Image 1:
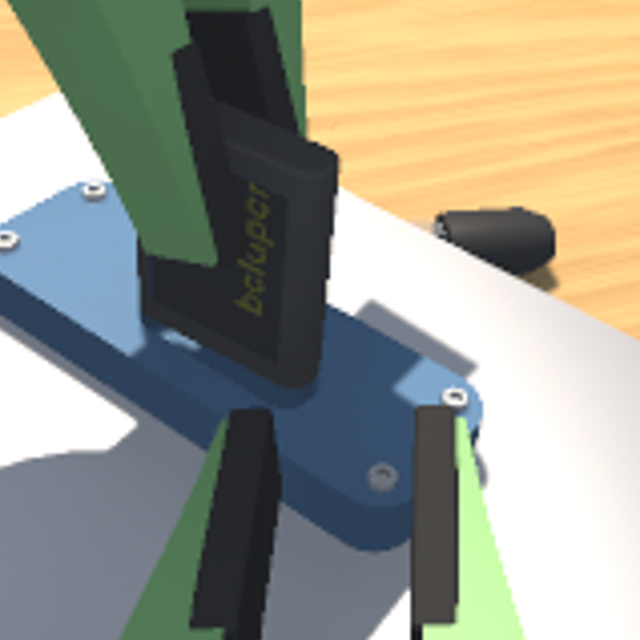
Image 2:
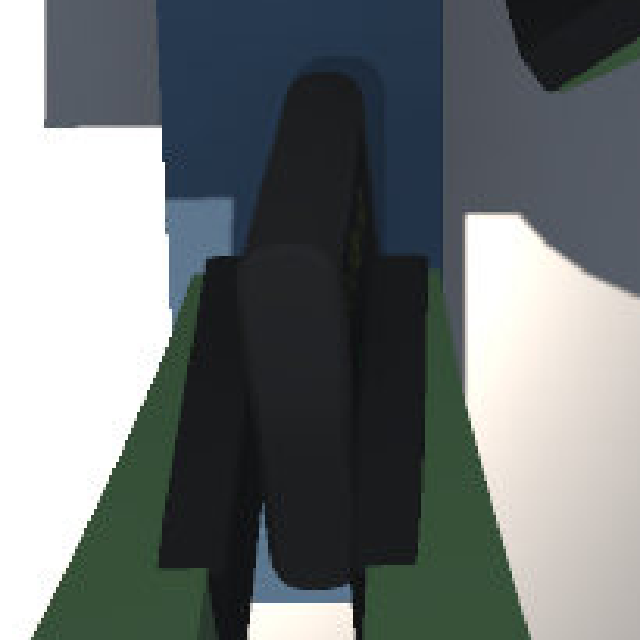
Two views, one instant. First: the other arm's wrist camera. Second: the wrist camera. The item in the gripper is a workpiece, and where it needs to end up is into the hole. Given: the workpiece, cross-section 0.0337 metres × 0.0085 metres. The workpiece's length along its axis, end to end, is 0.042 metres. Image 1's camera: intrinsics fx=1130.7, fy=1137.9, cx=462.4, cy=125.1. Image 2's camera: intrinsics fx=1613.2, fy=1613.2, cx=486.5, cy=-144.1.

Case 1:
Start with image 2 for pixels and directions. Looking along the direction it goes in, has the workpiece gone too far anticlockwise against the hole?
Yes
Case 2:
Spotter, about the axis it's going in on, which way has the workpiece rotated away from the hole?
Counterclockwise
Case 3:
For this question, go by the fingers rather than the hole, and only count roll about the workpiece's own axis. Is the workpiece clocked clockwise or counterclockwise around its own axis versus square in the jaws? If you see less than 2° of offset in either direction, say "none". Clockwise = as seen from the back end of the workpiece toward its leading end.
counterclockwise
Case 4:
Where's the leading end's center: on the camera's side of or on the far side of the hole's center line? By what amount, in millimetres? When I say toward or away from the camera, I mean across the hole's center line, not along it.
far side, 0.1 mm
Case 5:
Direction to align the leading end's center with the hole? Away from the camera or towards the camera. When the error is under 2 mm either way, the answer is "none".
none
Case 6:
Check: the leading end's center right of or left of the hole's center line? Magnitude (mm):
left, 0.2 mm
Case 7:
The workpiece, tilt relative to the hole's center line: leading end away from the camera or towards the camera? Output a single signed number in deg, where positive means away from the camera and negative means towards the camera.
0
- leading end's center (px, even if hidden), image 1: (227, 338)
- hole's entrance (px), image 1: (226, 347)
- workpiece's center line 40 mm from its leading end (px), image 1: (235, 134)
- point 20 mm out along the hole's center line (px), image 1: (230, 252)
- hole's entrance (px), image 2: (340, 204)
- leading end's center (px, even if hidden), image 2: (336, 211)
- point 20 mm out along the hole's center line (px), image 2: (325, 292)
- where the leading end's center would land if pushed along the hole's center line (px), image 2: (338, 205)
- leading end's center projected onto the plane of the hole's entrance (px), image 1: (227, 346)
